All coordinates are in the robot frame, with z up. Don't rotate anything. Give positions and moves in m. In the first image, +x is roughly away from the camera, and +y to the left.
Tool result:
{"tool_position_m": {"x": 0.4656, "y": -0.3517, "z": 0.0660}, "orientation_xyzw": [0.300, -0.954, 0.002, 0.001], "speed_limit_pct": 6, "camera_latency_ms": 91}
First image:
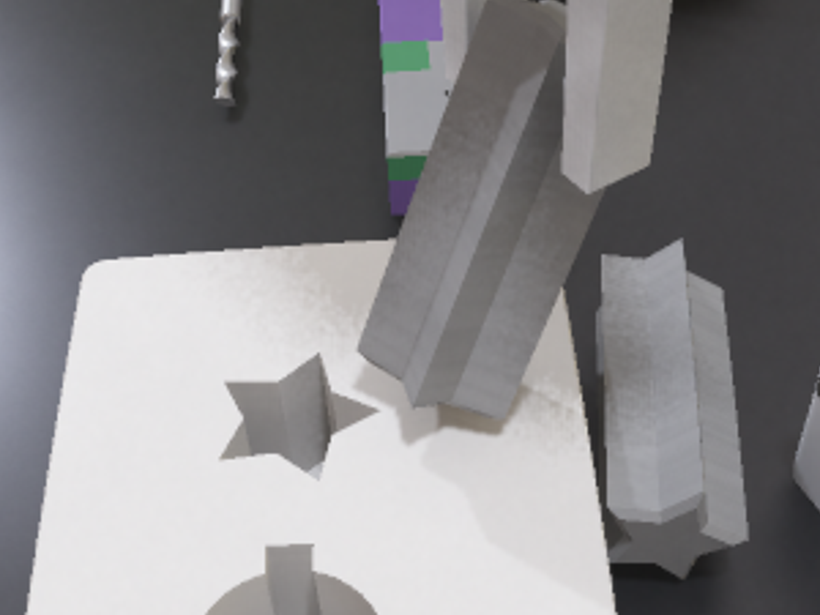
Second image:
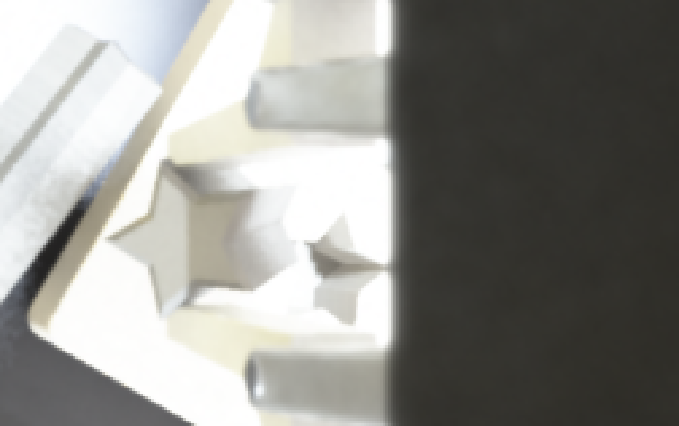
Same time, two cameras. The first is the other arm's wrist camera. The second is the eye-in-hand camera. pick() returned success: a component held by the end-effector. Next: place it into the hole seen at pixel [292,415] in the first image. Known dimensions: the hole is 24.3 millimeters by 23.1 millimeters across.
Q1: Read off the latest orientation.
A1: [0.300, -0.954, 0.002, 0.001]
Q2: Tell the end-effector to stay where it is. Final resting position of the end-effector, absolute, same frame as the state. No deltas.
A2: {"x": 0.4656, "y": -0.3517, "z": 0.0660}
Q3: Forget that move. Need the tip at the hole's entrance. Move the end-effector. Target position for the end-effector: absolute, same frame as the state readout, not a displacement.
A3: {"x": 0.4635, "y": -0.3314, "z": 0.0613}
